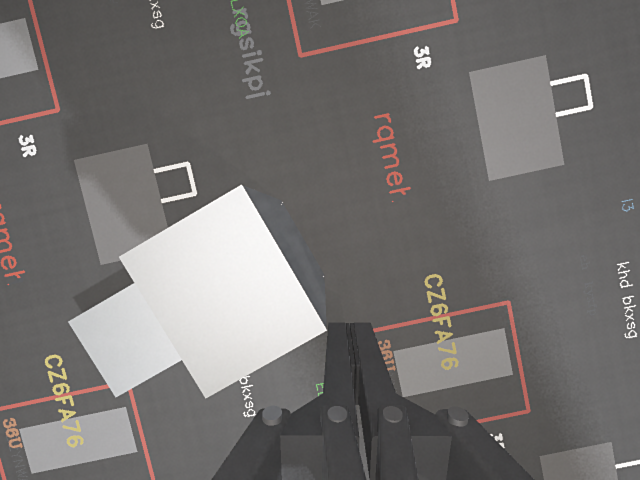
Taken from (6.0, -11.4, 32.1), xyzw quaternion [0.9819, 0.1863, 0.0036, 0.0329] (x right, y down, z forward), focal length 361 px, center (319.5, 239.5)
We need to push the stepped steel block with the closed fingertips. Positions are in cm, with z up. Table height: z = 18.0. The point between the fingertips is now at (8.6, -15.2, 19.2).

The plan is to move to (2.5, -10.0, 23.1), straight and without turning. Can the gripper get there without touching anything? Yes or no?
No
